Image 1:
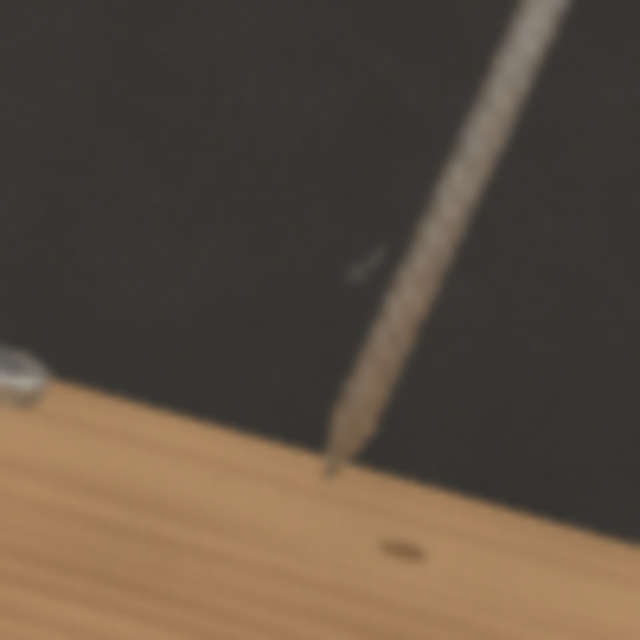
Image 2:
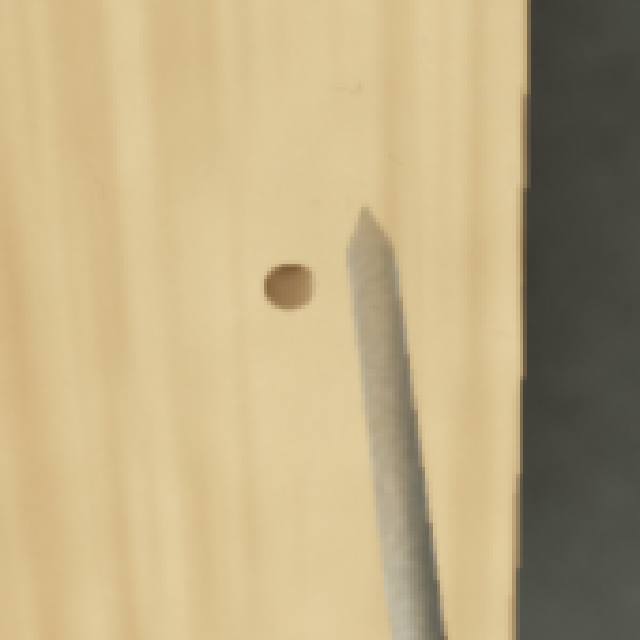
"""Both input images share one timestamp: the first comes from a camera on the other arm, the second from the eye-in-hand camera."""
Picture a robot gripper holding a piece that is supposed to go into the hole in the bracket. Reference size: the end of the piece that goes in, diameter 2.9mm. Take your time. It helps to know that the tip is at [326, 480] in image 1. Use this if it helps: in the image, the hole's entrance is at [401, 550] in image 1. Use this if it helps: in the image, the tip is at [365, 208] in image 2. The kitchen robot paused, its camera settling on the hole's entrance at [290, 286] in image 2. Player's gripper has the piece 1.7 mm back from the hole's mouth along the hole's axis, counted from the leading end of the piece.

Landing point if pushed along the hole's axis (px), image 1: [319, 503]
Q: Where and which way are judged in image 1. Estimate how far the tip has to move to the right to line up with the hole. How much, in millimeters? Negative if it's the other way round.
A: 6.0
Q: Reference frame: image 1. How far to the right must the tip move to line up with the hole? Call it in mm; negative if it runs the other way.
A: 6.0
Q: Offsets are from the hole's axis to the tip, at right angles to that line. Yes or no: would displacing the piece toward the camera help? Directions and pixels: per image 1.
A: Yes
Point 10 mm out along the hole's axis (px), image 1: [443, 410]
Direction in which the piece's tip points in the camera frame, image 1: [-0.32, 0.87, 0.38]
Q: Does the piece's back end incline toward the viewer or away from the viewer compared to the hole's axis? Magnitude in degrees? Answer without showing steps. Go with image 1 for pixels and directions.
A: Toward, 1°
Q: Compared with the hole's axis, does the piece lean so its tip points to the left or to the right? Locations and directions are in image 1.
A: Left
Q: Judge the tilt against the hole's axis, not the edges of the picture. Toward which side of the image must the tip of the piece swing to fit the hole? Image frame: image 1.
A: Right
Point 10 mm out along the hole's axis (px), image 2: [303, 376]
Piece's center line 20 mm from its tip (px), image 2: [393, 434]
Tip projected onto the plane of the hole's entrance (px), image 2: [362, 194]
